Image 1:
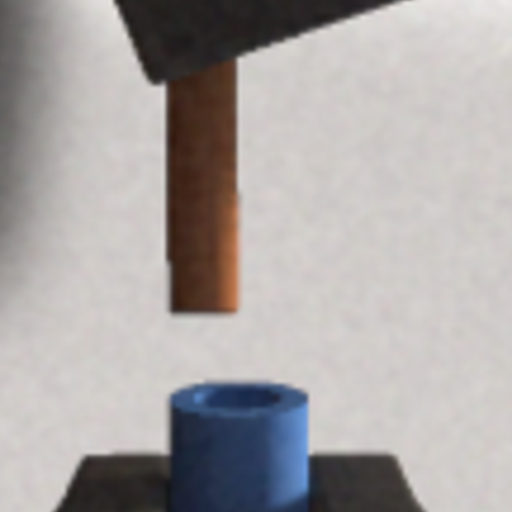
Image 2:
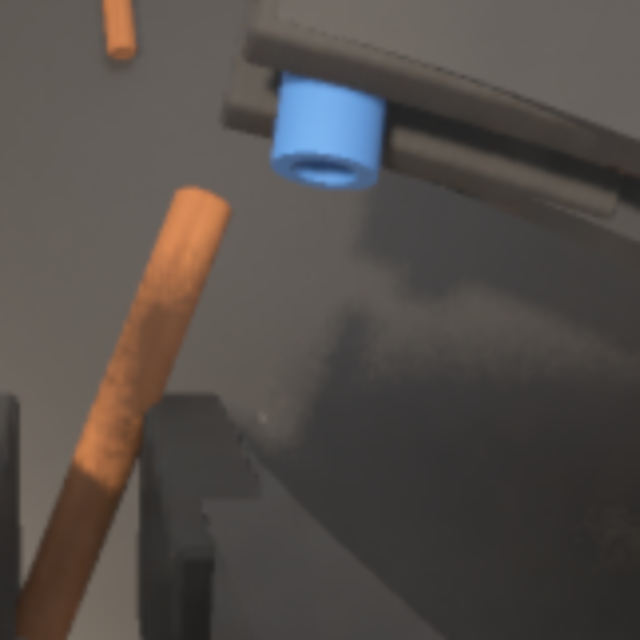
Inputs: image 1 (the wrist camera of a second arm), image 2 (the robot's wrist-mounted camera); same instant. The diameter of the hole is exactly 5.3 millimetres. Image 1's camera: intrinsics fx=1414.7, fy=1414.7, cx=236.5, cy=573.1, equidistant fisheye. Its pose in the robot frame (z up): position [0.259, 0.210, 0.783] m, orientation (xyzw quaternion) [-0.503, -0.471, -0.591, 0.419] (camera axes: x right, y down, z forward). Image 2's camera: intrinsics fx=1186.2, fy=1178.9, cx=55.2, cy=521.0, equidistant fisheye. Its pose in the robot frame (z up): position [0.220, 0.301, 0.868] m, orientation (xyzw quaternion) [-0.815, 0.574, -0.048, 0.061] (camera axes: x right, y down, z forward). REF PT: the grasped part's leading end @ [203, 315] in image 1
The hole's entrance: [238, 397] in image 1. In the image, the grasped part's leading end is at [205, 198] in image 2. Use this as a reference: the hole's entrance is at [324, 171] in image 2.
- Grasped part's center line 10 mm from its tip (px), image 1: [201, 162]
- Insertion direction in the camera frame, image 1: [0.00, 0.93, 0.37]
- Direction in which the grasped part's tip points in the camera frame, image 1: [0.01, 0.98, 0.18]
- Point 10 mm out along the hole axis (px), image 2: [308, 293]
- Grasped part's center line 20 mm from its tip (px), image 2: [115, 431]
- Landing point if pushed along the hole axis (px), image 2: [211, 160]
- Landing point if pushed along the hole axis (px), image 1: [204, 363]

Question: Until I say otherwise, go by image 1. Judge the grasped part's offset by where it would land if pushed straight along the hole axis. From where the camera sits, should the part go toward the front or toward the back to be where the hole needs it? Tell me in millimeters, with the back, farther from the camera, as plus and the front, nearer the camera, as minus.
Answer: -9 mm

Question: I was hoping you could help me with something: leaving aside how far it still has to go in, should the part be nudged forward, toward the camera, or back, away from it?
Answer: forward

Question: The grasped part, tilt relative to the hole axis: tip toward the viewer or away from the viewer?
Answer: Toward

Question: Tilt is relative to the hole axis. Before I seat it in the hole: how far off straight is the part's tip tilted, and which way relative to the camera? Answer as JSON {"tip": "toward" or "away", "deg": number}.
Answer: {"tip": "toward", "deg": 12}

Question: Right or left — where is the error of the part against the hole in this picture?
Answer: Left
